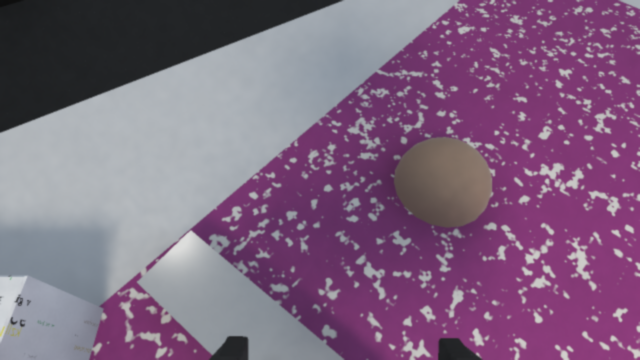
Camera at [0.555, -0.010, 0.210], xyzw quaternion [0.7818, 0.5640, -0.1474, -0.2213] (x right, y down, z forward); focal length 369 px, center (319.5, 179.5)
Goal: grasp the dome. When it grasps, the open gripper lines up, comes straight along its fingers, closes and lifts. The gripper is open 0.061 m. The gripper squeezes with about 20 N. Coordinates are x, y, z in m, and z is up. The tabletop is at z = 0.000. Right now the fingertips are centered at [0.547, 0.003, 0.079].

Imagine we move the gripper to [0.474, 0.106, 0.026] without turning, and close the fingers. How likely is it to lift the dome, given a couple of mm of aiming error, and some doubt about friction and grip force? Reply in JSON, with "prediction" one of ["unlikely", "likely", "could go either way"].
{"prediction": "unlikely"}
